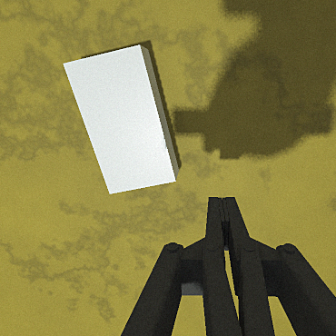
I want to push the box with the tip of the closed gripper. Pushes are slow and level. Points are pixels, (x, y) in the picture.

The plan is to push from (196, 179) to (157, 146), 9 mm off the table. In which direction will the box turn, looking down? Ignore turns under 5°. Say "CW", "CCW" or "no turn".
CW
